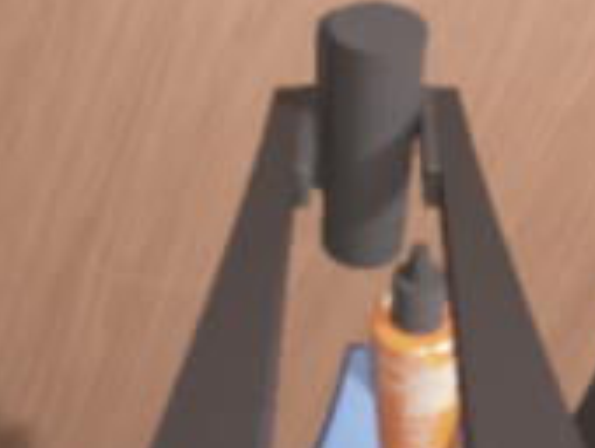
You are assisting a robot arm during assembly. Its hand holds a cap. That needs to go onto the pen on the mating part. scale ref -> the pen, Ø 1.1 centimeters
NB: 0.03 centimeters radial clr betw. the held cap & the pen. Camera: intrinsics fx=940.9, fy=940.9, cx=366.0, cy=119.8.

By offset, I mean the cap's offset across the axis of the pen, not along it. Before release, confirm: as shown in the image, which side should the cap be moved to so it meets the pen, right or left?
Right
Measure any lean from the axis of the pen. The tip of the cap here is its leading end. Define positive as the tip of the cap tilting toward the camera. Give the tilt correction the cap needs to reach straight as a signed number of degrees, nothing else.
6
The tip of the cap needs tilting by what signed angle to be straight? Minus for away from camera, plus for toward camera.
+6°
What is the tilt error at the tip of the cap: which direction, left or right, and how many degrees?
Left, 4°
